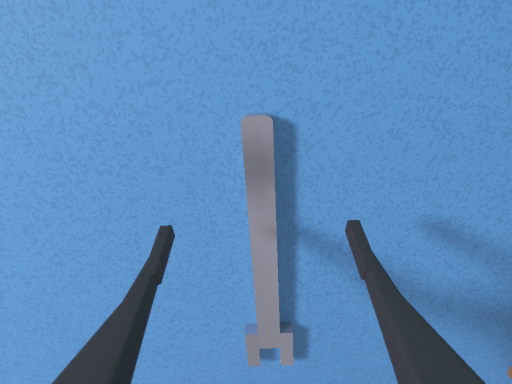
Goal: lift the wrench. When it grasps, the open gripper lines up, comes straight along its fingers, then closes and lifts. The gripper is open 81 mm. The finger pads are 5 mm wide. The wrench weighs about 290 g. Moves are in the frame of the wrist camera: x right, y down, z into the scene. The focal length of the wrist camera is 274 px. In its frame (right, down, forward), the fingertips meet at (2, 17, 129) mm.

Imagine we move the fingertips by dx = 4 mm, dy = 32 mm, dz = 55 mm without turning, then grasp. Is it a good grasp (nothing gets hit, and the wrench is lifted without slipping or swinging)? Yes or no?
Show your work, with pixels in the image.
Open fingertips: (204, 266) and (324, 262)
Their height above the table: 6 mm
Way in: clear.
The fingers overlap it by 4 mm from their tips.
Width at the pads: 16 mm
Once gripped, the pads press on it head-on.
Weight: about 290 g
Center of mass: (265, 275)
The pads can hold that.
Answer: Yes
